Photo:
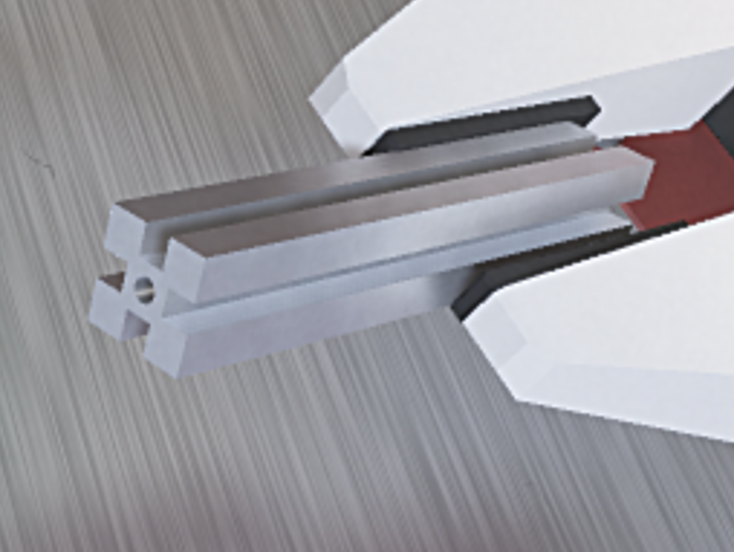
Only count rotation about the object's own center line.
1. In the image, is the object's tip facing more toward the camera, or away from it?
Toward

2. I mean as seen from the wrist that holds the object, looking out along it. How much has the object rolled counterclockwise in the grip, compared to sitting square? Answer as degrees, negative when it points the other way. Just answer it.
-28

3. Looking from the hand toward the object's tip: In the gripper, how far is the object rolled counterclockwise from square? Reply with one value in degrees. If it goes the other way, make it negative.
-28

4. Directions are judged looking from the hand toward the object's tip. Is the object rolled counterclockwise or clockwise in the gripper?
Clockwise

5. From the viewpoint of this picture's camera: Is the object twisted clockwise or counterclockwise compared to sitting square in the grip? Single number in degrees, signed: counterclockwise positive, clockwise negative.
28
